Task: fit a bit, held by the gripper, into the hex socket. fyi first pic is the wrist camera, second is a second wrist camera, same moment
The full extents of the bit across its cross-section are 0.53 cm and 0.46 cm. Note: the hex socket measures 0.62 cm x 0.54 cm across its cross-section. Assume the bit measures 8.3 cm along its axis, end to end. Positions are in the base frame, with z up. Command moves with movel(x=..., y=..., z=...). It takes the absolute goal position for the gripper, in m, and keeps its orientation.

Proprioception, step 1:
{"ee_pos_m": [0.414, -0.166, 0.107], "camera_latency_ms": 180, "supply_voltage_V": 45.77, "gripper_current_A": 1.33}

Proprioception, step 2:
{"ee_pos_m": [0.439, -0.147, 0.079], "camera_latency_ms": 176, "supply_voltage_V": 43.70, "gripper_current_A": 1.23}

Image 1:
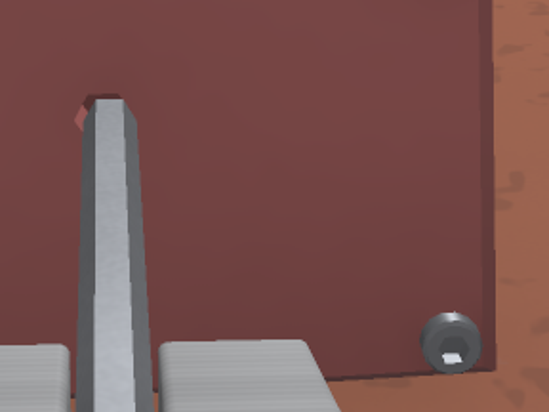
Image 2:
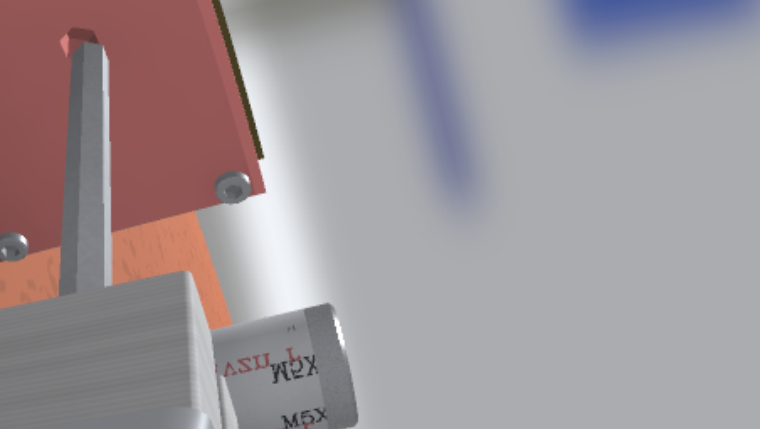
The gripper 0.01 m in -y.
movel(x=0.439, y=-0.157, z=0.079)
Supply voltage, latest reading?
43.70 V
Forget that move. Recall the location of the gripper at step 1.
[0.414, -0.166, 0.107]
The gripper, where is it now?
[0.439, -0.147, 0.079]
